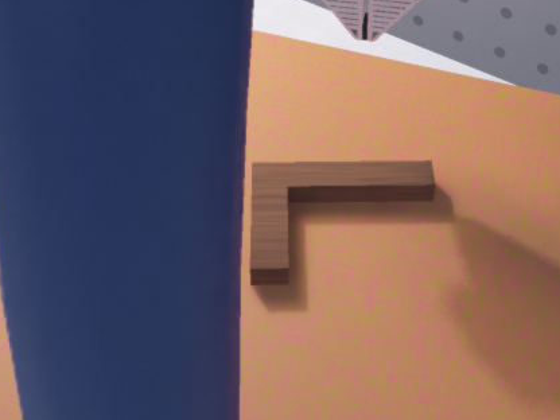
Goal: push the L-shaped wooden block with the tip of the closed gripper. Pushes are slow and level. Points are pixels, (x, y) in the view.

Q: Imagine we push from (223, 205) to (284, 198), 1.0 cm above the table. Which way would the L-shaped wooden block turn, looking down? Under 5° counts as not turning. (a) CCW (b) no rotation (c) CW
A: b
